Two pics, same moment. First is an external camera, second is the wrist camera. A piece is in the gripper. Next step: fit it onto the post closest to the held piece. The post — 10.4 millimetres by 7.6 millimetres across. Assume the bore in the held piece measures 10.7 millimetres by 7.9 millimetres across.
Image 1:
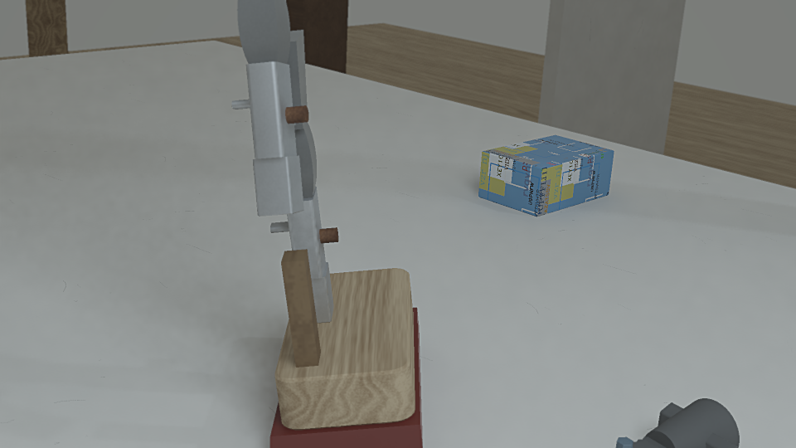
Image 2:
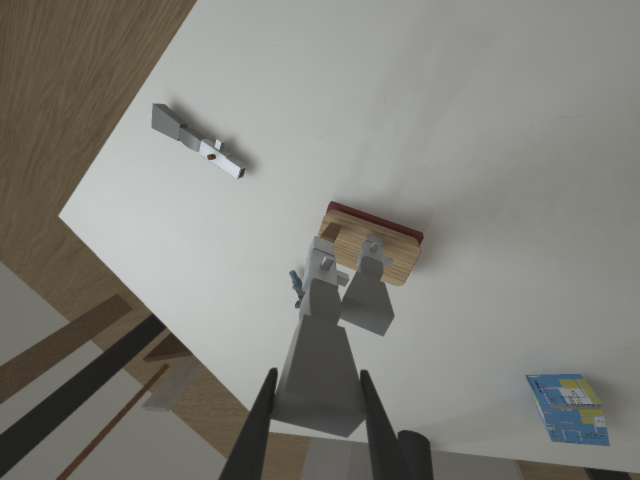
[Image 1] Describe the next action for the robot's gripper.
Tilt the piece's back end 3° left and 15° to the near side, pivoting on its leading end. Twist it 8° counterclockwise, as seen from its back end. Move the piece 2.3 mm right. Then slide it straight on.
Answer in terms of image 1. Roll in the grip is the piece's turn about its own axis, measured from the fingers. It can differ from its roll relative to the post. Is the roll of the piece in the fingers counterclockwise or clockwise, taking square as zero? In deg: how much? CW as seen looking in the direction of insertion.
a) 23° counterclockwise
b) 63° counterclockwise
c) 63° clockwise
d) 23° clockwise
d
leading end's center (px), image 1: [281, 213]
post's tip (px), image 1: [294, 255]
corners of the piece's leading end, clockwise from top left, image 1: [256, 216], [270, 213], [304, 210], [292, 214]
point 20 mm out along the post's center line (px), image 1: [286, 196]
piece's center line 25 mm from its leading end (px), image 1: [274, 134]
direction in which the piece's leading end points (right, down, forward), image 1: [0.08, 0.99, 0.08]
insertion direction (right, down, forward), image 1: [0.09, 0.94, 0.33]
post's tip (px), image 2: [325, 241]
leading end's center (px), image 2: [320, 246]
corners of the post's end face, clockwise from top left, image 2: [320, 235], [333, 239], [330, 248], [317, 243]
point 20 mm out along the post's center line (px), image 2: [318, 252]
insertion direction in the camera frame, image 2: [0.26, -0.34, 0.91]
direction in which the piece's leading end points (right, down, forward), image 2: [0.01, -0.43, 0.90]
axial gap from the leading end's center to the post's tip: 14.8 mm
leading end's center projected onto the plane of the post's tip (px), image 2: [325, 239]
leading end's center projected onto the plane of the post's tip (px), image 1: [287, 256]
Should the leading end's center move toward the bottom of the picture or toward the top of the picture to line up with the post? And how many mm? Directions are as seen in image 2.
2.2 mm down
